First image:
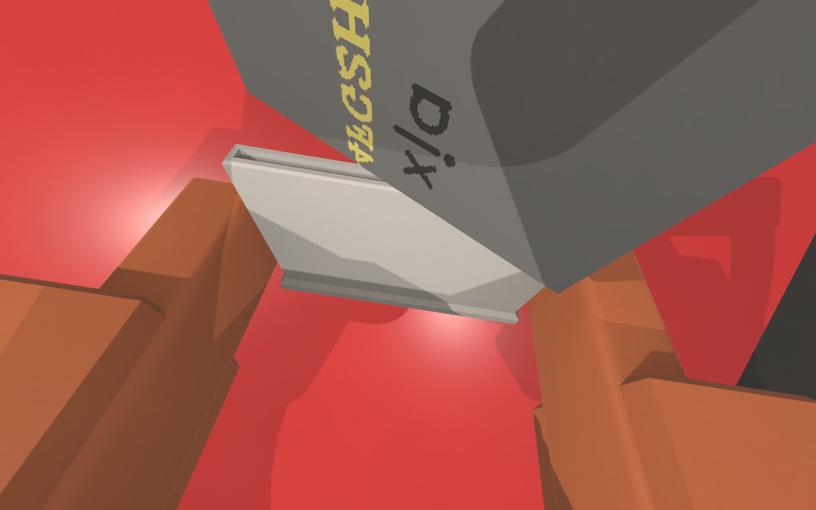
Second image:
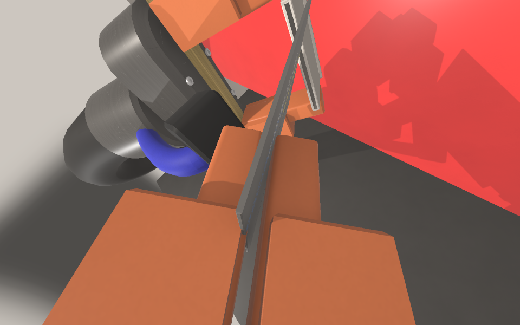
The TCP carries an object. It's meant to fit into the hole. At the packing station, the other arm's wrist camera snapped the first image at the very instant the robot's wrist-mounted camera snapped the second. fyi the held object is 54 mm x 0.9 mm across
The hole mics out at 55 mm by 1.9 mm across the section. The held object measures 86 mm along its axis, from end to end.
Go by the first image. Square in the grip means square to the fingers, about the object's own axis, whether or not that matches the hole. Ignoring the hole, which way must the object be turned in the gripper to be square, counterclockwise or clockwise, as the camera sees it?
It must be turned clockwise in the gripper.
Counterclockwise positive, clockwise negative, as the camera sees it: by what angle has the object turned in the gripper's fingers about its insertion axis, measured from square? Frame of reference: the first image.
2°
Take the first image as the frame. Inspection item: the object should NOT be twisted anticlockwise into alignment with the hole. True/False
False
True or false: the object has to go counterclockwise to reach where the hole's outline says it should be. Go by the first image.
True.
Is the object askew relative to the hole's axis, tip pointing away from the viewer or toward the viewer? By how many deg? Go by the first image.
away, 5 deg
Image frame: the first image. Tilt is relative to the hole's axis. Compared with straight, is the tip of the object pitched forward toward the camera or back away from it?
The tip is pitched back away from the camera.
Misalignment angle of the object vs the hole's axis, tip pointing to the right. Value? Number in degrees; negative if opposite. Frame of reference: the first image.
0
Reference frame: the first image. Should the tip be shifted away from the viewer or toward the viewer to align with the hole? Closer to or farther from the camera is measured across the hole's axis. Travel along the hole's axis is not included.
away
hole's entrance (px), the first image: (422, 183)
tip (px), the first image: (383, 178)
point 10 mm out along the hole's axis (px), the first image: (434, 120)
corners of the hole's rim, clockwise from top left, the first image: (241, 148), (599, 207), (602, 217), (235, 157)
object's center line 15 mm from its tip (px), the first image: (384, 67)
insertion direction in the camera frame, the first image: [-0.10, 0.52, 0.85]
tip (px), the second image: (297, 59)
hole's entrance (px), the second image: (304, 67)
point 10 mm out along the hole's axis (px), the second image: (303, 78)
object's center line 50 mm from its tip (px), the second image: (275, 136)
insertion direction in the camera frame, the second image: [0.18, -0.82, 0.54]
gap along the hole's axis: 1.4 mm
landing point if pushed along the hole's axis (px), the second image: (297, 58)
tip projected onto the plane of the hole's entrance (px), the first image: (383, 185)
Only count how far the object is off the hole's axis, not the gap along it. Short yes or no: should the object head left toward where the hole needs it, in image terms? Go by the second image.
No
